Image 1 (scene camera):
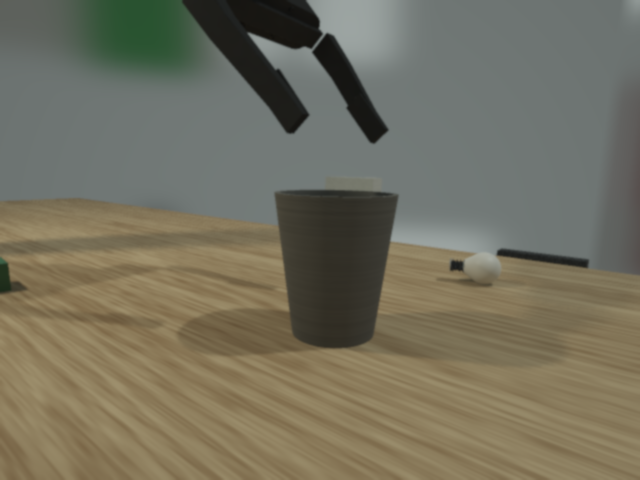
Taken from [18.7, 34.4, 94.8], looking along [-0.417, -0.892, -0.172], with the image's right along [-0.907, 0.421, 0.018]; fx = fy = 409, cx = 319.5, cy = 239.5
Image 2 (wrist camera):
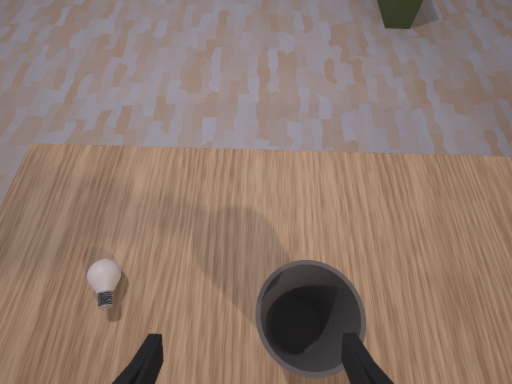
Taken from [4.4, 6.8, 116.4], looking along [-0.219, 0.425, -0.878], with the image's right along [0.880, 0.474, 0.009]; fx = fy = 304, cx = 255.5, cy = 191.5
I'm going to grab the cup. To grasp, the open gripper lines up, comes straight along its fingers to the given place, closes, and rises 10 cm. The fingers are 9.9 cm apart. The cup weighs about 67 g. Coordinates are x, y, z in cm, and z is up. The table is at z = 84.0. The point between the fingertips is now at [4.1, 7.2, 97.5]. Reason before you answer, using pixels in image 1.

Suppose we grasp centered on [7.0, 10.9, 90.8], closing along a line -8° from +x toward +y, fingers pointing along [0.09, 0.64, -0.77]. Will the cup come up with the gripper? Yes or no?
Open fingertips: [253, 233] and [399, 229]
Their height above the table: 6.8 cm
Way in: clear.
The fingers overlap it by 4.0 cm from their tips.
Width at the pads: 7.5 cm
Once gripped, the pads press on it about 10° from head-on.
Weight: about 67 g
Center of mass: [334, 267]
The pads can hold that.
Answer: Yes
